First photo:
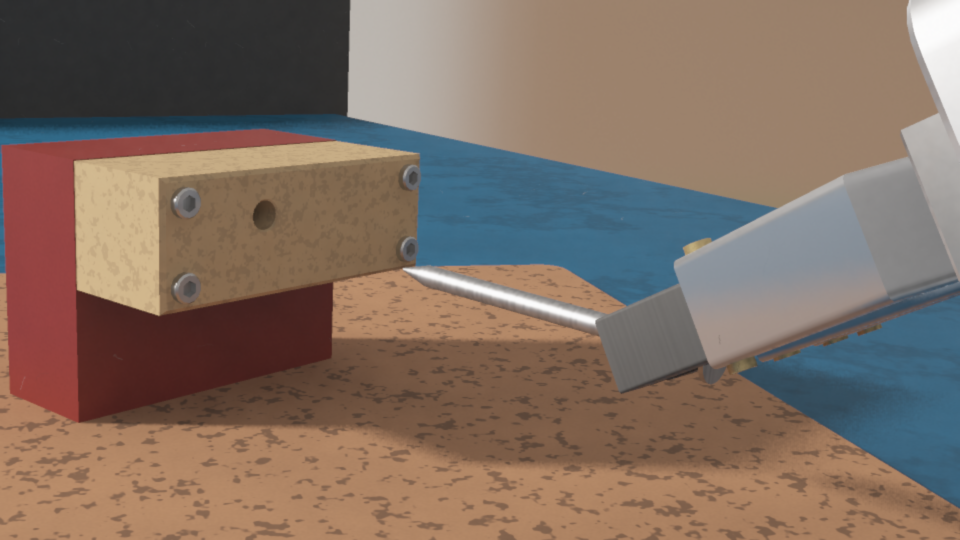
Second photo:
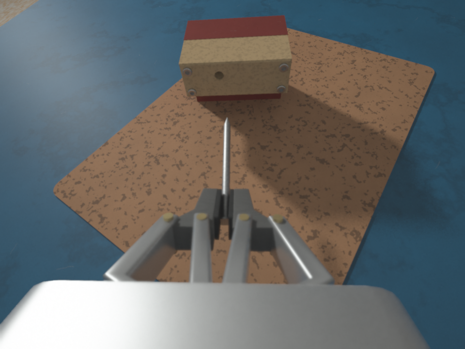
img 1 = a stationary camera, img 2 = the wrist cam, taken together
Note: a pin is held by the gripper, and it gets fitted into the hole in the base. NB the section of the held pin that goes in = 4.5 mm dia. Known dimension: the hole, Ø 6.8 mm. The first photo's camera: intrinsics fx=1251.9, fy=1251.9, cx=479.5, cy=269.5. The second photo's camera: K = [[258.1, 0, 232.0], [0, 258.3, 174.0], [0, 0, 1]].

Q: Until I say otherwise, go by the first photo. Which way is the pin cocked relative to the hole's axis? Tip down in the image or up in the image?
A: up
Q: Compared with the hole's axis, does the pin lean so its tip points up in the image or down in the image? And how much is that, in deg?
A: up, 2°
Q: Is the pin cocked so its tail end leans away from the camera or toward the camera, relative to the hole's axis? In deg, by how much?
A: away, 1°
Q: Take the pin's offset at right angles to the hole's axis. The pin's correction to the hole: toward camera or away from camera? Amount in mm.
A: Toward camera, 8.2 mm.
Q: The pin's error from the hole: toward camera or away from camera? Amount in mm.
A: Away from camera, 8.2 mm.
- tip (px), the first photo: (404, 269)
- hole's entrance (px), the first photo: (265, 215)
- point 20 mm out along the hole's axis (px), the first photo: (327, 228)
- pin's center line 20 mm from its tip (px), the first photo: (476, 289)
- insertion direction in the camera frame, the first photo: [-0.77, -0.17, 0.62]
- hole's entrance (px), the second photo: (219, 75)
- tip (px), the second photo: (227, 117)
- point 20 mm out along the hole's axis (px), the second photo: (217, 93)
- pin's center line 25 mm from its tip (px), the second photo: (226, 147)
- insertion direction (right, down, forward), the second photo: [0.02, -0.83, 0.55]
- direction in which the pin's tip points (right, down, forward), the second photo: [0.00, -0.86, 0.52]
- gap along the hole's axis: 0.0368 m
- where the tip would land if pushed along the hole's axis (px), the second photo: (228, 83)
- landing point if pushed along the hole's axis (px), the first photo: (287, 242)
